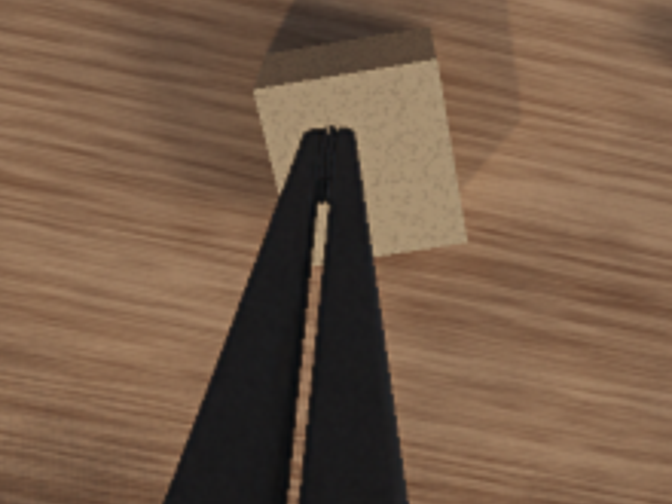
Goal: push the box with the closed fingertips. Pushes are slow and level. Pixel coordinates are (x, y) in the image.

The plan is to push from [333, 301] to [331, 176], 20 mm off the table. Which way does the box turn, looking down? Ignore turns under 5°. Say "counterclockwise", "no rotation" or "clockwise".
clockwise
